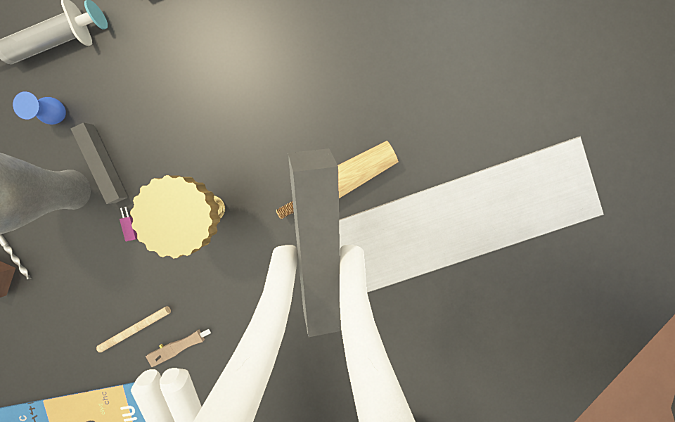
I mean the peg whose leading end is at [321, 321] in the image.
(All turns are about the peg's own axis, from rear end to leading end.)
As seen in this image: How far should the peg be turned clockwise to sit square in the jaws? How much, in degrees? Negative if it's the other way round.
+13
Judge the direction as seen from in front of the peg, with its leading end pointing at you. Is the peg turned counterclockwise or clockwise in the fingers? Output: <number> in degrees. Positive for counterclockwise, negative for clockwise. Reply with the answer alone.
-13
